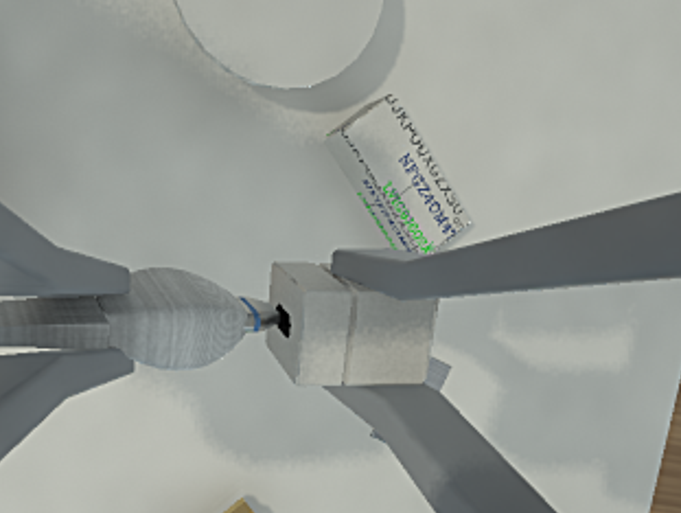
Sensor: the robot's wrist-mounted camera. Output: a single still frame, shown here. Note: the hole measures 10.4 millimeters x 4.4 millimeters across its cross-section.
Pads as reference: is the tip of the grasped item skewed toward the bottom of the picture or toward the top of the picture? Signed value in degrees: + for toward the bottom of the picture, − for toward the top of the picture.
0

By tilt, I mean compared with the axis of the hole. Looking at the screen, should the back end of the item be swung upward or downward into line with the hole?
upward

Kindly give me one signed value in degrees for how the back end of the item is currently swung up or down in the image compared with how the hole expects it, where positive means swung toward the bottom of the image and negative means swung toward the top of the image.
+3°

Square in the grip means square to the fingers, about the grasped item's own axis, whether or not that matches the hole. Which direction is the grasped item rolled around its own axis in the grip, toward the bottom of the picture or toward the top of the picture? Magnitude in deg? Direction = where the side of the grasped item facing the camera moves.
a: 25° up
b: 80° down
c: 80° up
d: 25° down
d

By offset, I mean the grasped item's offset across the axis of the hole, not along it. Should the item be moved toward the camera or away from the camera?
toward the camera

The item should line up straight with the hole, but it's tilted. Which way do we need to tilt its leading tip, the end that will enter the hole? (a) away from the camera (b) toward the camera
b

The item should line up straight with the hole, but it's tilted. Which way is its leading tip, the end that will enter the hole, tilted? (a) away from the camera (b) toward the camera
a

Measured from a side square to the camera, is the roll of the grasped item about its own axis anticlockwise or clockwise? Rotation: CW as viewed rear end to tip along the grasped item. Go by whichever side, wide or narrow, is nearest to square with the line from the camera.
Clockwise
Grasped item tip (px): (272, 313)
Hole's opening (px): (282, 320)
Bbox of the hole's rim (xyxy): [275, 303, 290, 338]
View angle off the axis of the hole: 75°
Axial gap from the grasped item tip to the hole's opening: 0.7 mm
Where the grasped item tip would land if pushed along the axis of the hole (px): (276, 313)
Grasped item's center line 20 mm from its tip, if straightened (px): (159, 311)
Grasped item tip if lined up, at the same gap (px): (278, 320)
